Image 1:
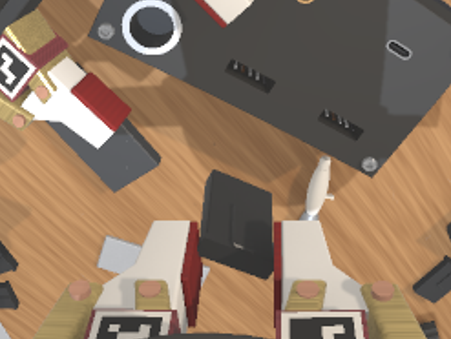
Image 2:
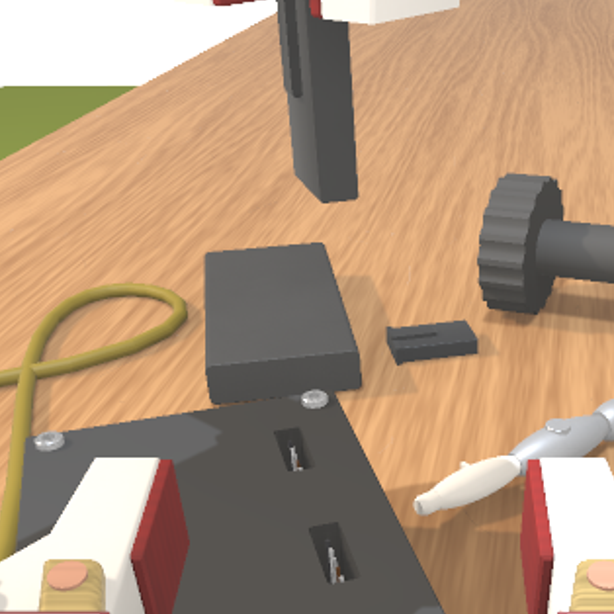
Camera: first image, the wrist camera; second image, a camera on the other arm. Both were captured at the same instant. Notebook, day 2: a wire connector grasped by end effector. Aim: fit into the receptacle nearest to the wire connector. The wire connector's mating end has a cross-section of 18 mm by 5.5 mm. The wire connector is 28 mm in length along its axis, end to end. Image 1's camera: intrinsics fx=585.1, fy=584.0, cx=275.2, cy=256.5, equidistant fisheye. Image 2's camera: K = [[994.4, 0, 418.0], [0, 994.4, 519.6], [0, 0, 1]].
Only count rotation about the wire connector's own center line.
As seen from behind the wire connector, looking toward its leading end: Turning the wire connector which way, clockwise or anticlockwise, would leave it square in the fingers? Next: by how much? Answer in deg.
Anticlockwise, 29°
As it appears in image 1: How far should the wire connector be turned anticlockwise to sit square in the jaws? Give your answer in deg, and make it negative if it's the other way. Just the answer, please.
29
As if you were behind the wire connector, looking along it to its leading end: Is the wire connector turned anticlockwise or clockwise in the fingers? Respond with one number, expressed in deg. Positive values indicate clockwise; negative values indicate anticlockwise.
29
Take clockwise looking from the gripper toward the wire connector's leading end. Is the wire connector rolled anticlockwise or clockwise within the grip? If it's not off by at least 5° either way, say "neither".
Clockwise
